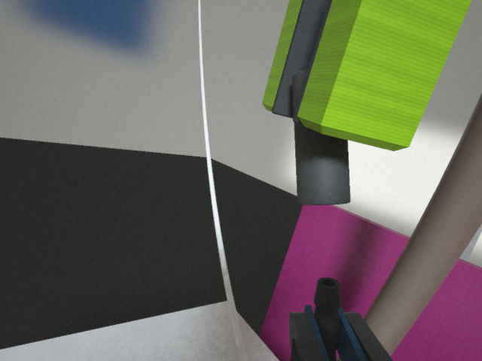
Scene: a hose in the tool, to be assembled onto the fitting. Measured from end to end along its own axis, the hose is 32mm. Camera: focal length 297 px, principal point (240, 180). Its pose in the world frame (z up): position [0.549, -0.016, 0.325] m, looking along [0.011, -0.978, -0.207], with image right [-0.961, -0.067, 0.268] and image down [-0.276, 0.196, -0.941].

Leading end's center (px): (323, 203)
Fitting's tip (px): (328, 282)
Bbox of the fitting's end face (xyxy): [317, 277, 339, 288]
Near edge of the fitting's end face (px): (328, 288)
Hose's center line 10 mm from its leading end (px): (321, 163)
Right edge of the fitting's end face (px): (339, 284)
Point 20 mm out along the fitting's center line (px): (333, 206)
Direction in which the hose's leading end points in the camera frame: [0.04, 1.00, -0.01]
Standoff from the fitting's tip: 20.0 mm
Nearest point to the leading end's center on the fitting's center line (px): (333, 206)
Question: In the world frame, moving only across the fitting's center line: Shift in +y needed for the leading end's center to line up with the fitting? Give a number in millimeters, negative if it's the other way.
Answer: +3.1
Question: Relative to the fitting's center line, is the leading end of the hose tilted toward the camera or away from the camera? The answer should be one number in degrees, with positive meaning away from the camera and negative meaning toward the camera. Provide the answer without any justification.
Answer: -10
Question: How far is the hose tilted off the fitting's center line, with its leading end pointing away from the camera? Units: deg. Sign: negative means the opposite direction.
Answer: -10
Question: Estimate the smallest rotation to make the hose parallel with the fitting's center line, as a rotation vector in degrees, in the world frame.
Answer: [-11, -3, 3]
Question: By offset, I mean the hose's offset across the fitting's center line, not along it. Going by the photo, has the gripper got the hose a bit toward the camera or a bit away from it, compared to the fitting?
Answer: A bit away from the camera, 2.6 mm.
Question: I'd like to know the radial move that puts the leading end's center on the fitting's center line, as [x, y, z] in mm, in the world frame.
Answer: [-1.6, 3.1, 0.5]
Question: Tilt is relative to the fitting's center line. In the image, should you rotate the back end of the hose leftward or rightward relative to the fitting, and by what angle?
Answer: Rightward, 6°
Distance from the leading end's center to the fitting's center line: 3.5 mm
